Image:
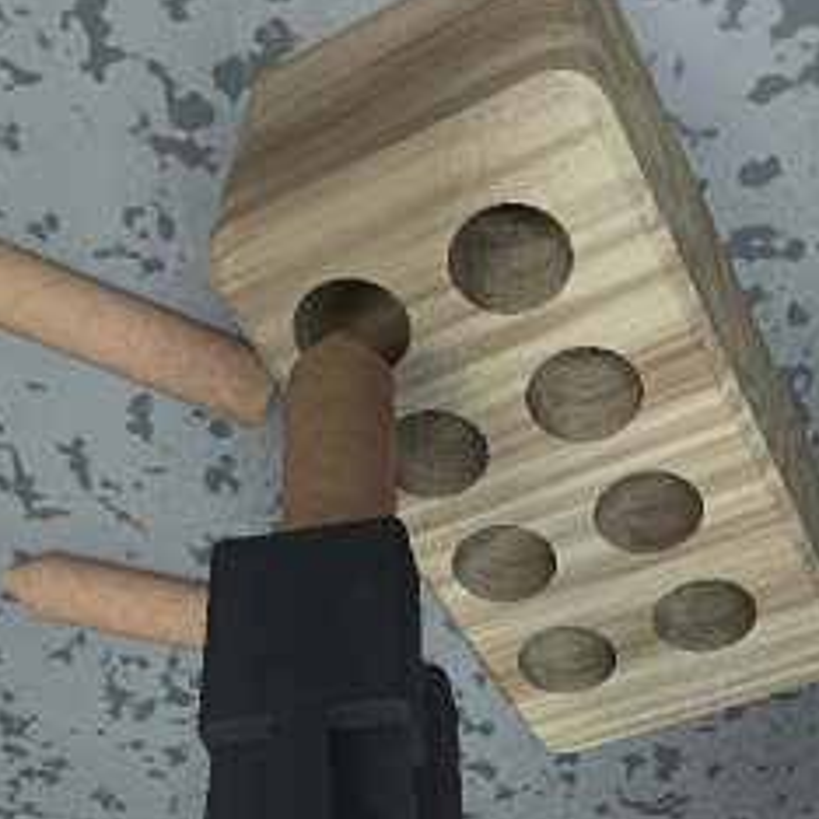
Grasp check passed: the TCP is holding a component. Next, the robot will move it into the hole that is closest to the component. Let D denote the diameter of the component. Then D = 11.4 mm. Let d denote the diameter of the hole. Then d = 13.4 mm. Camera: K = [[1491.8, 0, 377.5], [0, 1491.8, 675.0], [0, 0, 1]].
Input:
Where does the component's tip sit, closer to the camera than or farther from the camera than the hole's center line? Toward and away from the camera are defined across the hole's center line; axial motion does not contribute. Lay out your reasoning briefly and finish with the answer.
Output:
Leading end at (341, 342), hole at (351, 330)
Gap along the axis ≈ 4.2 mm
Pushed straight in, it lands at (344, 320)
Its miss has a component of 8.5 px closer to the camera
Scale that way ≈ 7.64 px/mm
Offset = 8.5 / 7.64 = 1.1 mm
So: Closer
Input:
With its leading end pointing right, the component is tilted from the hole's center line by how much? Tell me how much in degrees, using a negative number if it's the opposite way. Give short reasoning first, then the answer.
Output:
Leading end at (341, 342)
20 mm back along its center line: (339, 473)
If it were straight, that would be at (324, 456)
The difference has a component of 18.1 px right
At about 9.95 px/mm, that's 18.1 / 9.95 = 1.8 mm
Its back end leans asin(1.8 / 20) = 5° that way, so its leading end points left
So: -5
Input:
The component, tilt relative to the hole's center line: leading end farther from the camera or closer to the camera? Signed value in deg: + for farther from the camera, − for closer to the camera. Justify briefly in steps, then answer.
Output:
Leading end at (341, 342)
20 mm back along its center line: (339, 473)
If it were straight, that would be at (324, 456)
The difference has a component of 14.7 px farther from the camera
At about 7.78 px/mm, that's 14.7 / 7.78 = 1.9 mm
Its back end leans asin(1.9 / 20) = 5° that way, so its leading end points closer to the camera
So: -5
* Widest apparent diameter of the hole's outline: 120 px
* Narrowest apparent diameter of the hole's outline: 101 px
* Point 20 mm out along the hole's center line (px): (336, 441)
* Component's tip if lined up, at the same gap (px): (348, 352)
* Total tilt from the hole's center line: 8°
